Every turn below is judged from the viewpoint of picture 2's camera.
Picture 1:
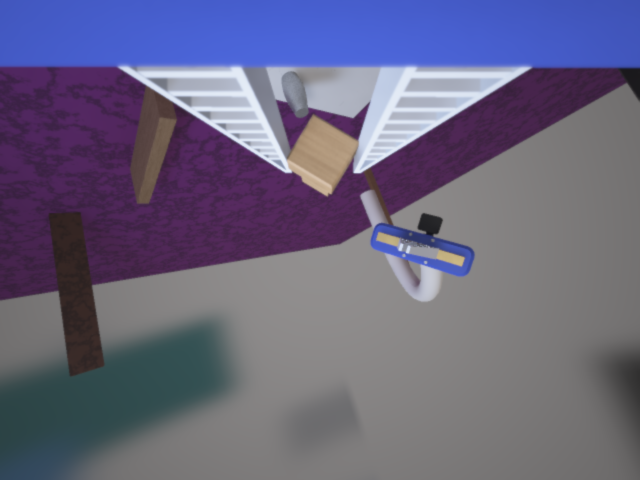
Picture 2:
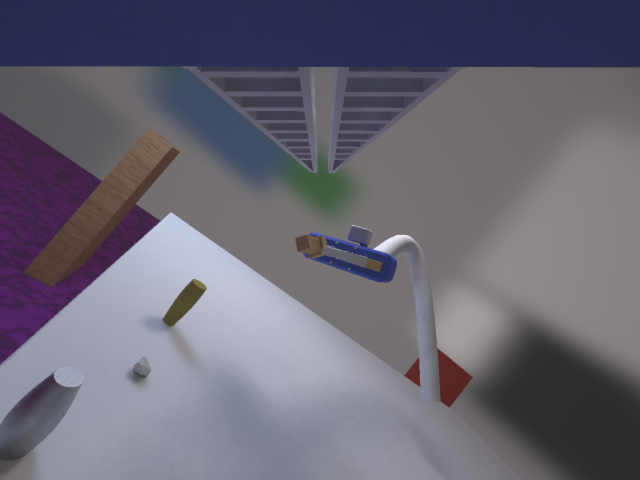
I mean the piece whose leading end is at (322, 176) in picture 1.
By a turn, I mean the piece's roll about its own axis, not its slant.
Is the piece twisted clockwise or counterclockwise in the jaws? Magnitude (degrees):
31° counterclockwise
